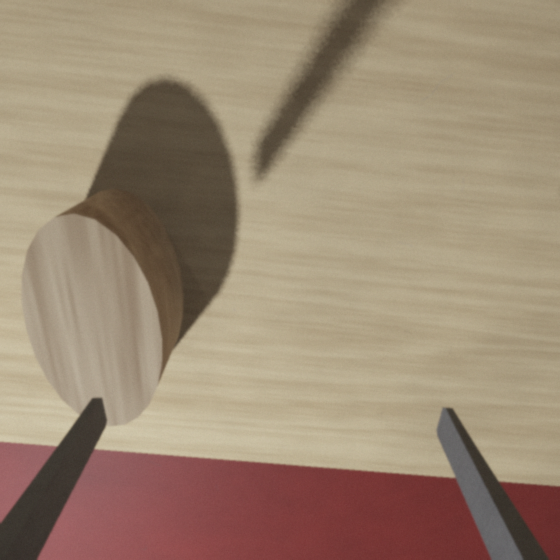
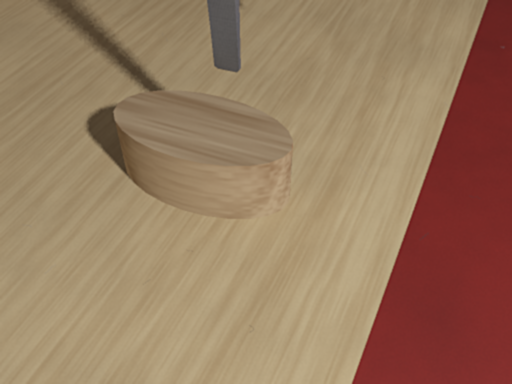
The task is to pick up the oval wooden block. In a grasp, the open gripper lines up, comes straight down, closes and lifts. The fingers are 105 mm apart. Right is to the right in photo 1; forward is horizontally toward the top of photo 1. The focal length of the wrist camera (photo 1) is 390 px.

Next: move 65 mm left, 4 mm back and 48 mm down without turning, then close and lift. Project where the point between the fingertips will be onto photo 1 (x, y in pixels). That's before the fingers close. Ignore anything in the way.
(123, 336)

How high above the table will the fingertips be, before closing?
11 mm

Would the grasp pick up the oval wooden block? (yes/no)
yes
